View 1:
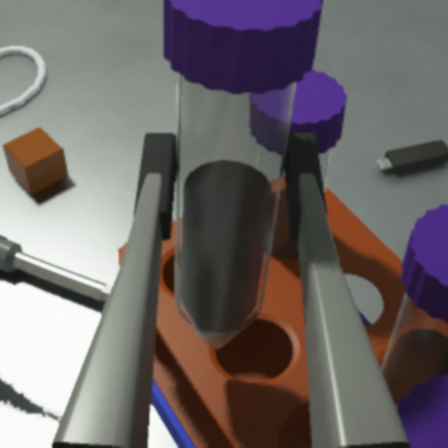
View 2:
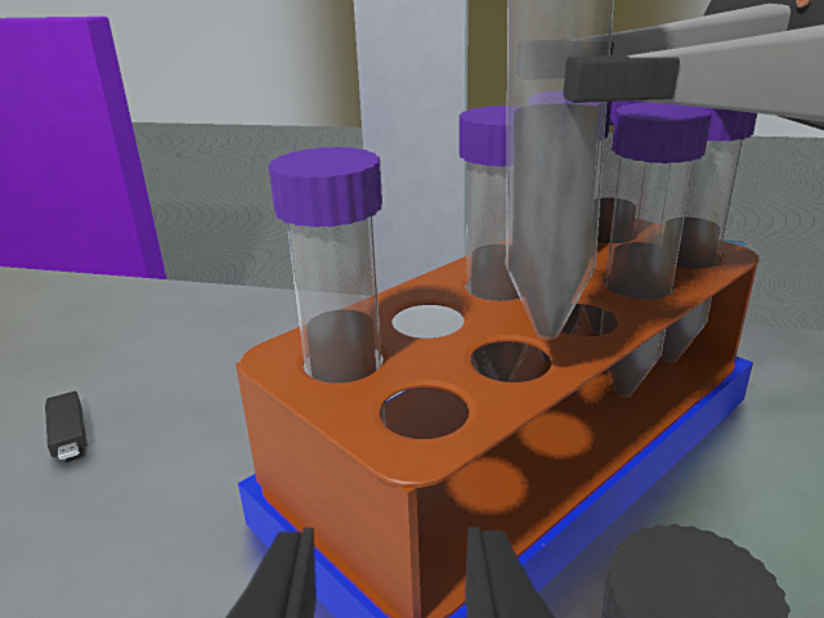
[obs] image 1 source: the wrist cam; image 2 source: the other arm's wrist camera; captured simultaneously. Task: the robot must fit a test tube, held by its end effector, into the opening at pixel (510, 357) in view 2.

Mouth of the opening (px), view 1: [254, 347]
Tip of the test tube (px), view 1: [215, 340]
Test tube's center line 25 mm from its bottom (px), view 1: [219, 292]
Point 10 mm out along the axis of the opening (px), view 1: [255, 331]
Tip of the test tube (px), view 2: [547, 335]
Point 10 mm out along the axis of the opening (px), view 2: [511, 331]
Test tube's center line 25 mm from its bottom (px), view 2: [550, 257]
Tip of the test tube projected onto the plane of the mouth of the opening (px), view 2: [544, 375]
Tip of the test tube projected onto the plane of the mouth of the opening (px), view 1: [215, 364]
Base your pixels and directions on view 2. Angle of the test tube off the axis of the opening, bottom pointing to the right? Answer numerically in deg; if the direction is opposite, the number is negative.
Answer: +2
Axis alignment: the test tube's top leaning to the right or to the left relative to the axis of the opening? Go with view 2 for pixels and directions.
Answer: Left
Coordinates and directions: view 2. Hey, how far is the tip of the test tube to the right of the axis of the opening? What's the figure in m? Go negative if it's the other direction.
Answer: +0.011
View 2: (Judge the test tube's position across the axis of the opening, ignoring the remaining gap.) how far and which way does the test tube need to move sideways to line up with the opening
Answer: 11 mm left
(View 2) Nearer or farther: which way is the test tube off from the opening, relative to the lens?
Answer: Nearer
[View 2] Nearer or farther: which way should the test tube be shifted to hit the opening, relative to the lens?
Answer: Farther
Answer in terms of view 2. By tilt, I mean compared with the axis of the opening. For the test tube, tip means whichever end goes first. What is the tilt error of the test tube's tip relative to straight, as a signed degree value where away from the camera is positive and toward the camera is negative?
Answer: -3°
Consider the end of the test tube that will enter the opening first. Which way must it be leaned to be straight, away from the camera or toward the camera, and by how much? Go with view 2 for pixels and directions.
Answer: Away from the camera, 3°
